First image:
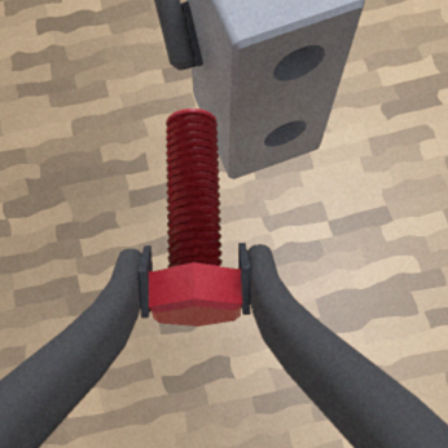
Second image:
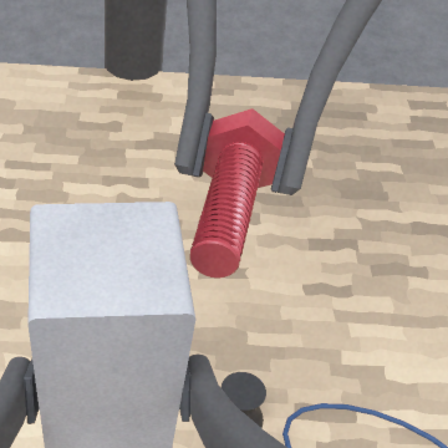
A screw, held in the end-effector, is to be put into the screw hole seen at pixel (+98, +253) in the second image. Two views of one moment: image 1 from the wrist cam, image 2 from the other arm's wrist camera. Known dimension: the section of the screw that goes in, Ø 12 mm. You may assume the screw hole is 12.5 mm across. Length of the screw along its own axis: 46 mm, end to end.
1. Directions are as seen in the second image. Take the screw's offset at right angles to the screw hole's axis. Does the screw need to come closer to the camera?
Yes.
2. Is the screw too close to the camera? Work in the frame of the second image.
No.
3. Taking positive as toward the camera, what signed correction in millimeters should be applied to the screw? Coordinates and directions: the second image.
+9.6 mm
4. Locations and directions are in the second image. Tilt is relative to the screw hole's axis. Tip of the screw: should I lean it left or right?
Right.
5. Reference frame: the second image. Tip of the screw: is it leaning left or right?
Left.
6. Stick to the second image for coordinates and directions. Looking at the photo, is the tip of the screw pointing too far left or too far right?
It's pointing too far left.
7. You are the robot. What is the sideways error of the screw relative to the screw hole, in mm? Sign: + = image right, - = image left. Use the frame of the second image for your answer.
+25.4 mm
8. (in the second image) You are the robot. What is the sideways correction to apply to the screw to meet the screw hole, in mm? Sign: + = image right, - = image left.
-25.4 mm
